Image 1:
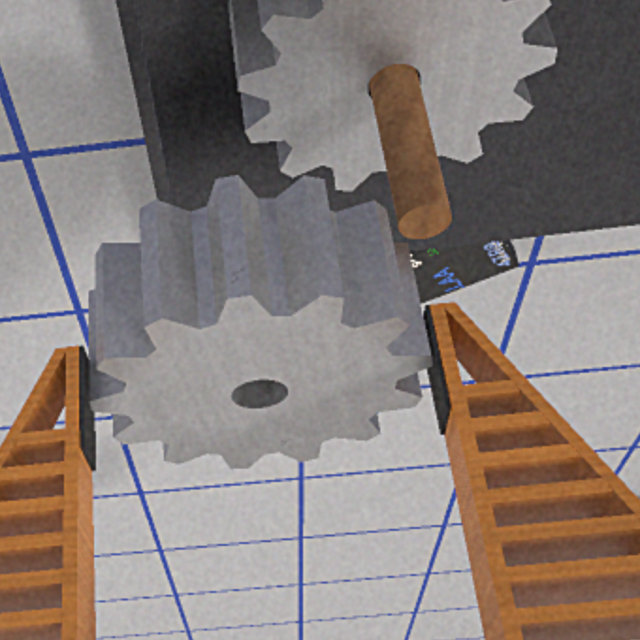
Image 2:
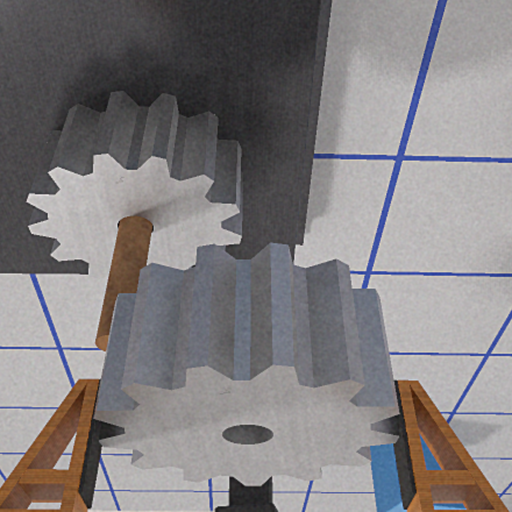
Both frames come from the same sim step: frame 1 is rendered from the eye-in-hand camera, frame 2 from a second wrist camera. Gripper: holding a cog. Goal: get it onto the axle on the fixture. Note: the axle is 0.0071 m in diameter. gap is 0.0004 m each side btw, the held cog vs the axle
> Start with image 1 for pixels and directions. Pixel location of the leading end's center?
(247, 284)
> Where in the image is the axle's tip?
(425, 222)
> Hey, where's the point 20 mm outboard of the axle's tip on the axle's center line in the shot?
(453, 346)
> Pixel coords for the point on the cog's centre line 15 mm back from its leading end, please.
(257, 372)
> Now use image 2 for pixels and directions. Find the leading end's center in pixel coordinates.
(248, 320)
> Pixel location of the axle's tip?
(114, 344)
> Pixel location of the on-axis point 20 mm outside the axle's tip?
(92, 465)
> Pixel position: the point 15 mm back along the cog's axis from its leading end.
(247, 410)
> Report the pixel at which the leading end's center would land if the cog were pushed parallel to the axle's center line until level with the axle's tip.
(248, 319)
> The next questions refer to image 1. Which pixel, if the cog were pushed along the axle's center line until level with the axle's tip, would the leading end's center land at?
(247, 283)
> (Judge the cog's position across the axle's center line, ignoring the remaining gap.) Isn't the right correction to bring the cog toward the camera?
Yes
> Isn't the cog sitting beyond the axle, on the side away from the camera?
Yes
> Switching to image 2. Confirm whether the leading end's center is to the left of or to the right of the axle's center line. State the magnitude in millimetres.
Right, 23 mm
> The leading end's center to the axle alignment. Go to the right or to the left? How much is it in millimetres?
Left, 23 mm
